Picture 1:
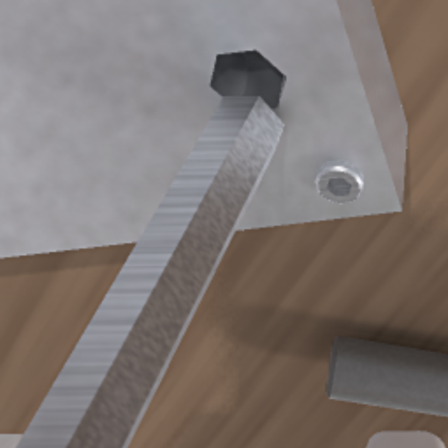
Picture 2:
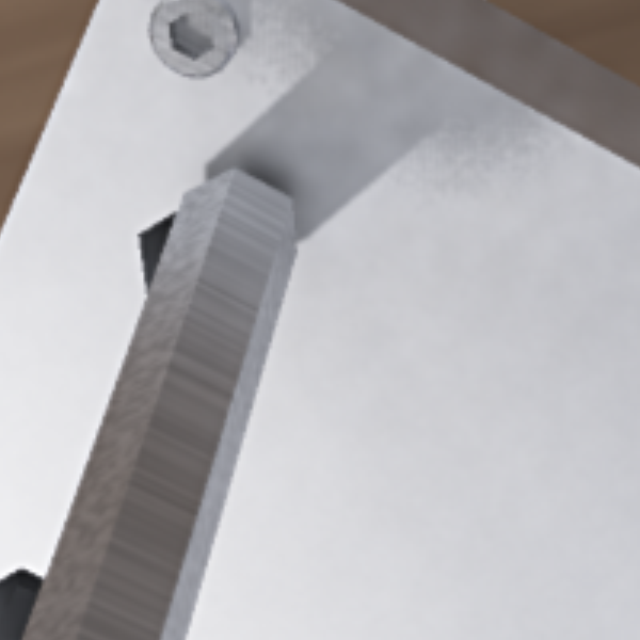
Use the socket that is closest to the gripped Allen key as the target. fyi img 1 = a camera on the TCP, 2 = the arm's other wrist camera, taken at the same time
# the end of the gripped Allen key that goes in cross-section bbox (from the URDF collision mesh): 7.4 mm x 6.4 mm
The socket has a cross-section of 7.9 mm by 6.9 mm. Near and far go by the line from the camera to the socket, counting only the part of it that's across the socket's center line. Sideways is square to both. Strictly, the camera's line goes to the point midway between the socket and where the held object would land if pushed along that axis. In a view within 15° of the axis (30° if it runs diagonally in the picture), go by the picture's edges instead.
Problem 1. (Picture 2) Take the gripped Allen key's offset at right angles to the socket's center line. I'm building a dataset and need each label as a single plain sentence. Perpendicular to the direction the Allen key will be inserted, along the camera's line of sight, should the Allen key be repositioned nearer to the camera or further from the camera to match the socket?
It should be repositioned further from the camera.

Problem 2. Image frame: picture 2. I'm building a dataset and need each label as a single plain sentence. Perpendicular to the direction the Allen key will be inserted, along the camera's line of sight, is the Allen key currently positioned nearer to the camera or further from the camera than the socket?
It is positioned nearer to the camera.

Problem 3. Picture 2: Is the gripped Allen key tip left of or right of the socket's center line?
Right

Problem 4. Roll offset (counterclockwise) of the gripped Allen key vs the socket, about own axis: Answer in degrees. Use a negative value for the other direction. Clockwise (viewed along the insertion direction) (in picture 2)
-3

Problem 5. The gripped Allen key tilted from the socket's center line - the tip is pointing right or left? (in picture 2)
Left

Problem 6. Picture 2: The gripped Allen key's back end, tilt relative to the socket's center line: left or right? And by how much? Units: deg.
Right, 5°

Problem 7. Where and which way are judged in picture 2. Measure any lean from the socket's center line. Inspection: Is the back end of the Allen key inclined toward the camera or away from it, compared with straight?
The back end is inclined 10° away from the camera.

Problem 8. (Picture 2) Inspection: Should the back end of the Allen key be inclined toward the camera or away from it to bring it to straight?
The back end should be inclined 10° toward the camera.
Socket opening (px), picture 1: [248, 81]
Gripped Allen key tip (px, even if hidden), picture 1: [250, 123]
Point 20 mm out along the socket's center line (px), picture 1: [224, 211]
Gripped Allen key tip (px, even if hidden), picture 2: [242, 218]
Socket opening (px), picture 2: [198, 265]
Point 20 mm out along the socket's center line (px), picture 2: [125, 396]
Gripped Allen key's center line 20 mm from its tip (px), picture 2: [179, 412]
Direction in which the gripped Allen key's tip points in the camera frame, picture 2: [0.03, -0.69, 0.73]
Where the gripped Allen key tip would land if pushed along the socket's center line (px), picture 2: [244, 214]
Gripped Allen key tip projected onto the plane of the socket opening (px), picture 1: [251, 118]
